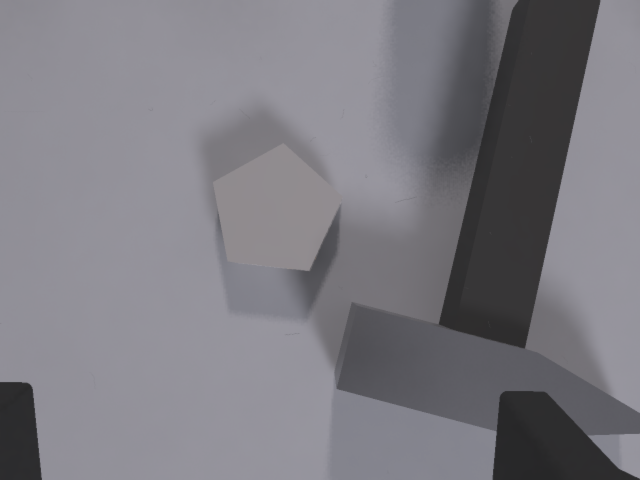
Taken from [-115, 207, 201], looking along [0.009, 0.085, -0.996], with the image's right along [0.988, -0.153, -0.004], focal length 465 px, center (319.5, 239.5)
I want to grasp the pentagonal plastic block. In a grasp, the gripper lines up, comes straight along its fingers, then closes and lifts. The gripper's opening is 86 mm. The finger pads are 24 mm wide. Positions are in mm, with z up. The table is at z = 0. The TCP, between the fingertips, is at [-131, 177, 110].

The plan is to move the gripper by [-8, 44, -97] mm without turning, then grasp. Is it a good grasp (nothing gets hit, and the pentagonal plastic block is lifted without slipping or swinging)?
No

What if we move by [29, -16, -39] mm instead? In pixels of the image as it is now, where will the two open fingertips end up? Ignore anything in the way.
[239, 441] and [558, 446]

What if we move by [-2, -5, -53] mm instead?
[140, 401] and [424, 406]

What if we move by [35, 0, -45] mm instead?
[256, 371] and [556, 376]

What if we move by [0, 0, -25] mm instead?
[102, 410] and [455, 416]
